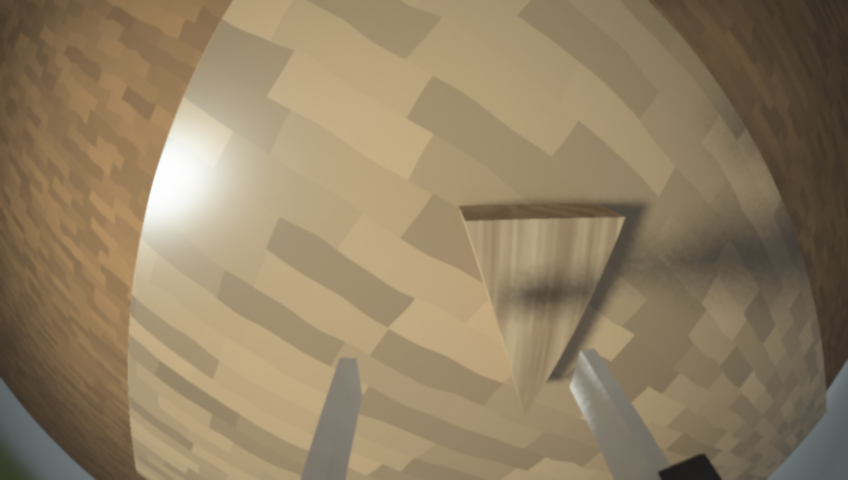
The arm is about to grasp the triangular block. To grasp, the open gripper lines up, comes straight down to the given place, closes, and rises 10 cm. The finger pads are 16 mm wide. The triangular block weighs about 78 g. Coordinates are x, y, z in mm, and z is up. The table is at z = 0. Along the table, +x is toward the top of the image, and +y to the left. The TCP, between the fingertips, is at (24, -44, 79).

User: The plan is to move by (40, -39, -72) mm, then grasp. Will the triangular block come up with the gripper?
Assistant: No.
